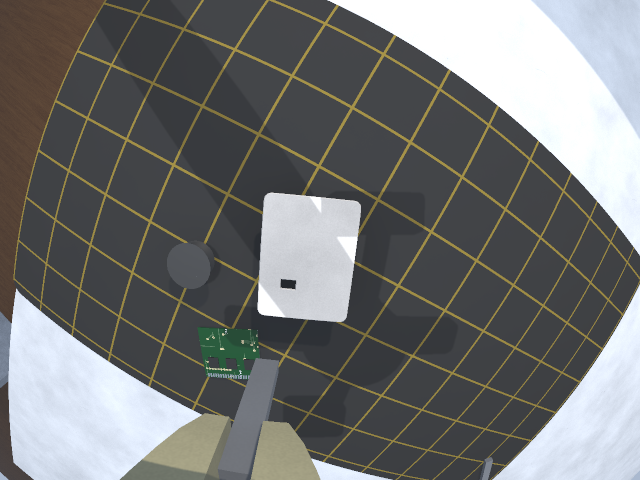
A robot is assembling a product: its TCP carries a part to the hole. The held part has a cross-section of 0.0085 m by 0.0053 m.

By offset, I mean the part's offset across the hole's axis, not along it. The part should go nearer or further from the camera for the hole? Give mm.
Nearer, 2.7 mm.
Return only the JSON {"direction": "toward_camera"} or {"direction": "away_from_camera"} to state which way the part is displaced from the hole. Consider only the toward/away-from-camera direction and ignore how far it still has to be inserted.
{"direction": "away_from_camera"}
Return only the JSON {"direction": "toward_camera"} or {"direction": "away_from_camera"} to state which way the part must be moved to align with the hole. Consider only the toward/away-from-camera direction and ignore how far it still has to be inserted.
{"direction": "toward_camera"}
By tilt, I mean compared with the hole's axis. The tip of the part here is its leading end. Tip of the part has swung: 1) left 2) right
2
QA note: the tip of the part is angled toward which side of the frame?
Right
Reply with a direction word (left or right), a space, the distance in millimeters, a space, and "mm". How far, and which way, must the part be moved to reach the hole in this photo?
right 1.3 mm
